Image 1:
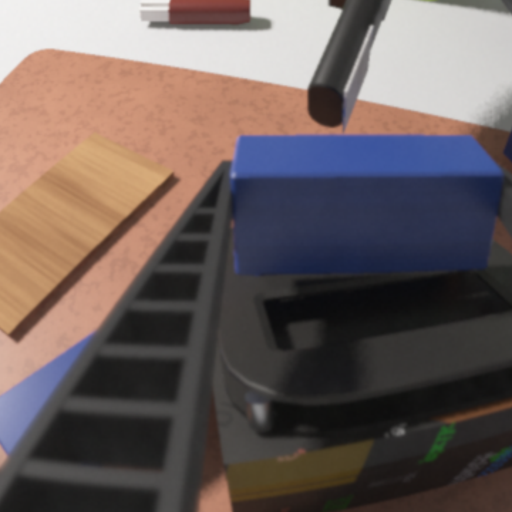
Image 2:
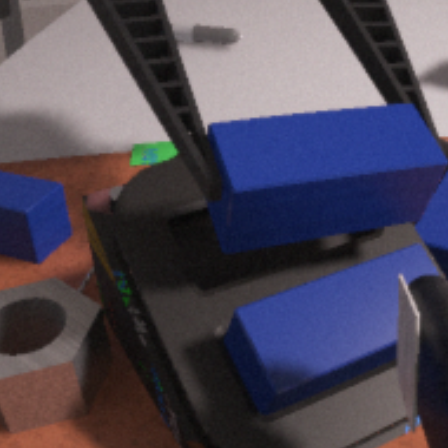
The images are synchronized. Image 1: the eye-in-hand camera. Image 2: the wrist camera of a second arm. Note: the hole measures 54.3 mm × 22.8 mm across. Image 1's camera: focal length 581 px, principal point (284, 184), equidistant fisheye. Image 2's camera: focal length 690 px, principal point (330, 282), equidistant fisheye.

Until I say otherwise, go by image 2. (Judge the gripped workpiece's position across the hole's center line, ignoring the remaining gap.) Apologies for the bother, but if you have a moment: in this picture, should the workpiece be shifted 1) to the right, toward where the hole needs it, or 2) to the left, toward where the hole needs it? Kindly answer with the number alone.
2
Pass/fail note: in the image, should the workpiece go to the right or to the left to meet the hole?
To the left
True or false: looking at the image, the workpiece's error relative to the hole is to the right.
True
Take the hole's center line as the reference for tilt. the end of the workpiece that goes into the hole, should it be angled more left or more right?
left
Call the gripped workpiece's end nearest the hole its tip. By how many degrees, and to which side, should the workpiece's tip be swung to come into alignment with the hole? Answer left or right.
6.3 degrees, left
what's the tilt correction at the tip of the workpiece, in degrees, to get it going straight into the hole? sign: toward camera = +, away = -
-4.5°
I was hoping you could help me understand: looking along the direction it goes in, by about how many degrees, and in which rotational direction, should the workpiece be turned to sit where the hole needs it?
9.9° counterclockwise
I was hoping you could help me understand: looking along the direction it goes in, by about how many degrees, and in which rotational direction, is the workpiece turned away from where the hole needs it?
9.9° clockwise
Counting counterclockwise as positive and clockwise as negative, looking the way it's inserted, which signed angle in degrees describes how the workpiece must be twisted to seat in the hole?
9.9°
